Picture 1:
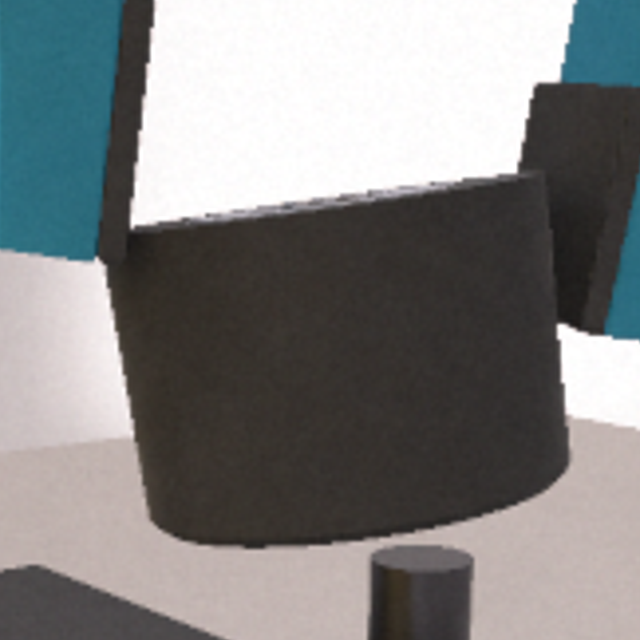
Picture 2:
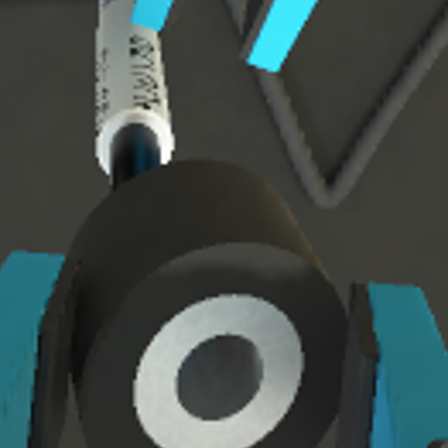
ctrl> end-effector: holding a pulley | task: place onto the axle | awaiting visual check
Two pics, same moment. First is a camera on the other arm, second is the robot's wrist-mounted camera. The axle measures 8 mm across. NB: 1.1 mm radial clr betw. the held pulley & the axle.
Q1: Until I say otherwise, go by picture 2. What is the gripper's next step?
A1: Tilt the pulley's rear end 8 degrees to the left and 4 degrees nearer to the camera, pivoting on its leading end. Move the pulley 4.9 mm to the left and 0.8 mm nearer to the camera. Then guide it straight on.
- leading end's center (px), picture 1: [360, 494]
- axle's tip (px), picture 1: [421, 557]
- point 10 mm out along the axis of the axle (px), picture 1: [426, 427]
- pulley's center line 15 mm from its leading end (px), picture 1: [332, 289]
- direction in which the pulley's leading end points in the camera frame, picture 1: [0.13, 0.94, 0.32]
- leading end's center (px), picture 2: [182, 274]
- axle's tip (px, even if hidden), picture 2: [141, 254]
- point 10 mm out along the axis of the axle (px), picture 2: [144, 294]
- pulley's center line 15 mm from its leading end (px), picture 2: [208, 344]
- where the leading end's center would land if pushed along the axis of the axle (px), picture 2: [179, 254]
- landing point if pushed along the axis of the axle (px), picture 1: [358, 560]
